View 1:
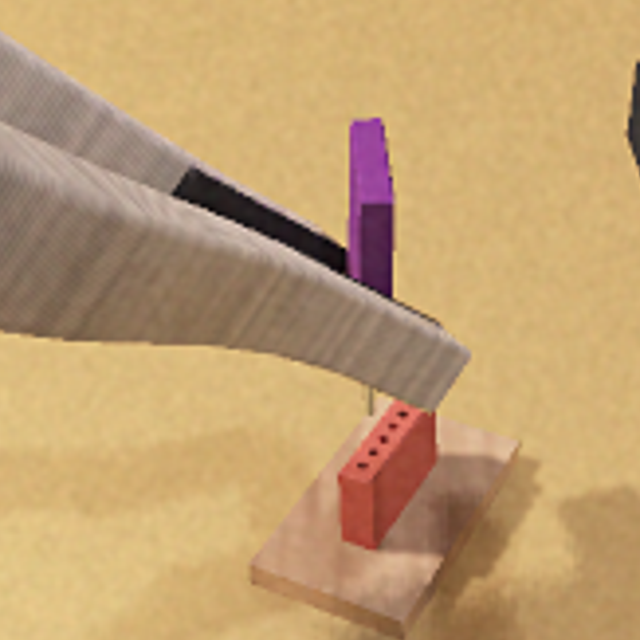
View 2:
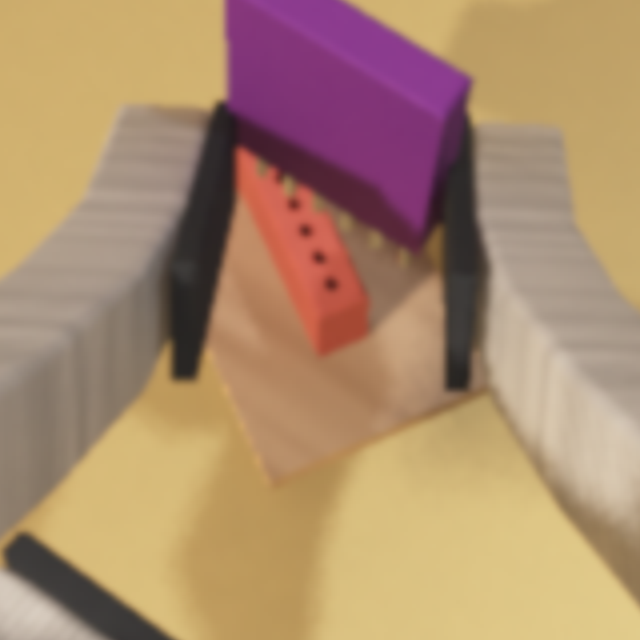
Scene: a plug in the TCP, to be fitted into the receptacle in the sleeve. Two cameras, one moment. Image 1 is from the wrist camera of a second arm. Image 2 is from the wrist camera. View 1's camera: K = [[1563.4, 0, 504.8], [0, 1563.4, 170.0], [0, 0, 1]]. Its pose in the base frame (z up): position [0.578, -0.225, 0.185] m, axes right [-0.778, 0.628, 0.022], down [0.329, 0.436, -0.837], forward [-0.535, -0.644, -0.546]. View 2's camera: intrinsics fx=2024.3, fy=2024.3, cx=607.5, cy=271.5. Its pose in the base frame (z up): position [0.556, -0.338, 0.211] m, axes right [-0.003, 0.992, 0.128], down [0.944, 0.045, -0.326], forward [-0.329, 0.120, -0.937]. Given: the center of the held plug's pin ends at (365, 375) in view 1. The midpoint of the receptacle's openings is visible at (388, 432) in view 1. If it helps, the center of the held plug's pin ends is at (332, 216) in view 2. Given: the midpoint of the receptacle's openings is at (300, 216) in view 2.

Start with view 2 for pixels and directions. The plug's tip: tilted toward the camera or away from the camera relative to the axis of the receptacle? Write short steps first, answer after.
If it were straight, the plug would be seen about 21° from end-on
It's seen about 23° from end-on
Its back end leans 23 - 21 = 2° away from the camera, so its tip points toward the camera
Answer: toward

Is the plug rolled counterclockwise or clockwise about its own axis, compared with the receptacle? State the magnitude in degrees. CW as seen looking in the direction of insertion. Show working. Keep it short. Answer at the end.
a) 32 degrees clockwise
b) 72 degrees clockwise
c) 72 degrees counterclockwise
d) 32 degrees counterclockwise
Across its tip, its midline runs from (258, 170) to (407, 262)
Matched to the receptacle, that would run from (296, 142) to (369, 292)
So it's rolled about 32° counterclockwise
Answer: d

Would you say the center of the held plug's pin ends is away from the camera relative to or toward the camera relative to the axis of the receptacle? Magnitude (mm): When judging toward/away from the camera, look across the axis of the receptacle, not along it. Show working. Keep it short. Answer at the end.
View 2: tip at (332, 216), receptacle at (300, 216)
View 1: tip at (365, 375), receptacle at (388, 432)
Let g be the gap along the axis, d the offset away from view 2's camera, and s the offset to the right in view 2
s ≈ 2.5 mm
In view 2 it looks -0.1 mm out along the axis: 0.35 g + 0.94 d - 0.02 s = -0.1
In view 1 it looks 6.5 mm out along the axis: 0.74 g + 0.42 d - 0.53 s = 6.5
Solving: g = 13.4 mm, d = -5.1 mm
Answer: 5.1 mm toward

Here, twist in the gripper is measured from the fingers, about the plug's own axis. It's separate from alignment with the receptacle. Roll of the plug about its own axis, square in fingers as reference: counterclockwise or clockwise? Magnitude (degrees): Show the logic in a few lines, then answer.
Across its tip, its midline runs from (258, 170) to (407, 262)
Square in the fingers, that would run from (243, 210) to (420, 222)
So it's rolled about 30° clockwise
Answer: 30 degrees clockwise
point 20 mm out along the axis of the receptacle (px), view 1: (385, 304)
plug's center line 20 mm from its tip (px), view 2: (342, 100)
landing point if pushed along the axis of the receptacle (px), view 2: (332, 274)
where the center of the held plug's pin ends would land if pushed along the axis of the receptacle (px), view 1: (368, 462)

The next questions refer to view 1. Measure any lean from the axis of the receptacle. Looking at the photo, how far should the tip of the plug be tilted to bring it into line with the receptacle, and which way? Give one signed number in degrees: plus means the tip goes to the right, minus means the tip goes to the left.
3°

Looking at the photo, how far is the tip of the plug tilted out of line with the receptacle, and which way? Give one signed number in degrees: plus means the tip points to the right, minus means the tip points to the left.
-3°
